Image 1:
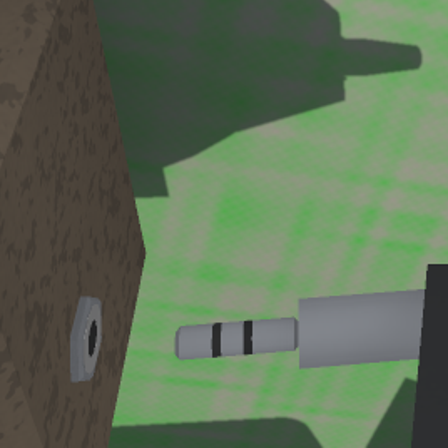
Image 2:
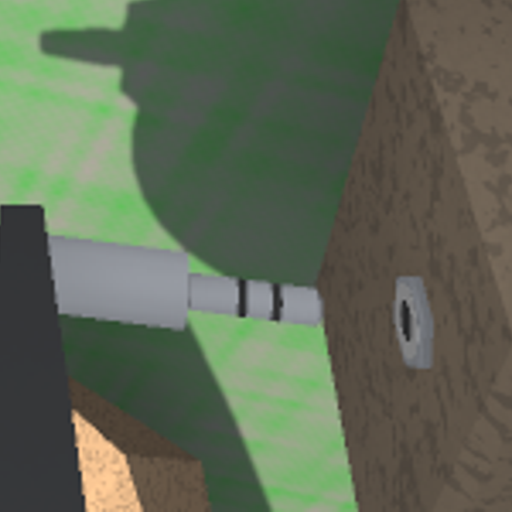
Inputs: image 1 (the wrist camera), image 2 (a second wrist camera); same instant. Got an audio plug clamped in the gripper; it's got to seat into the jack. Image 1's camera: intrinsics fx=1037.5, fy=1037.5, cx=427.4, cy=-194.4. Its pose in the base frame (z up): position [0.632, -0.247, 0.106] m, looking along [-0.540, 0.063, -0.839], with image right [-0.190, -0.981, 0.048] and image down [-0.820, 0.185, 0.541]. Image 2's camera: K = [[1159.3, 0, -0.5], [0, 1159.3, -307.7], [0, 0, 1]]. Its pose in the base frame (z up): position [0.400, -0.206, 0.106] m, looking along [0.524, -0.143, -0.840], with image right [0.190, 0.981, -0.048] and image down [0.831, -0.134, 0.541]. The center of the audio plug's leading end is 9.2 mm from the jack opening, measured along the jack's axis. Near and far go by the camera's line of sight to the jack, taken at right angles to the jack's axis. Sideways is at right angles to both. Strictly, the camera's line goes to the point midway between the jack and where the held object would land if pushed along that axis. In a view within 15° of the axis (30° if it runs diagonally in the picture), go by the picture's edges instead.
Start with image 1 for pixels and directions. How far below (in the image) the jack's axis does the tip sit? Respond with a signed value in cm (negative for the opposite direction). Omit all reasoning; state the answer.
0.08
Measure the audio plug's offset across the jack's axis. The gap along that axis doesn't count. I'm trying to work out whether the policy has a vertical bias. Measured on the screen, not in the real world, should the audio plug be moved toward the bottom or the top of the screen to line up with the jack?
Top
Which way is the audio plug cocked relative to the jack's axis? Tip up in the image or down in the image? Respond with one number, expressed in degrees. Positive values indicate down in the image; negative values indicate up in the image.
2
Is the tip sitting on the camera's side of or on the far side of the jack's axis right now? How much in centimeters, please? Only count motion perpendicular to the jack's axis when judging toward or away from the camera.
far side, 0.13 cm
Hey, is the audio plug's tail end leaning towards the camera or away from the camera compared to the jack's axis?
away
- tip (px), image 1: [175, 343]
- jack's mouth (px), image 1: [92, 338]
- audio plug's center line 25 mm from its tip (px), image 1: [393, 325]
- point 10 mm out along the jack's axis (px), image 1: [181, 335]
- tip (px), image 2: [319, 308]
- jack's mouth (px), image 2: [406, 320]
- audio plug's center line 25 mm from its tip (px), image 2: [79, 276]
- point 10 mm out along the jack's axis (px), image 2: [309, 315]
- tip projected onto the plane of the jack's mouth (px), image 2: [409, 313]
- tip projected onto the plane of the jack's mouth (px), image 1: [94, 346]
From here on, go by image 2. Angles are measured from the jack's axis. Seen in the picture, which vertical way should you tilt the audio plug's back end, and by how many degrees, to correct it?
Down, 4°
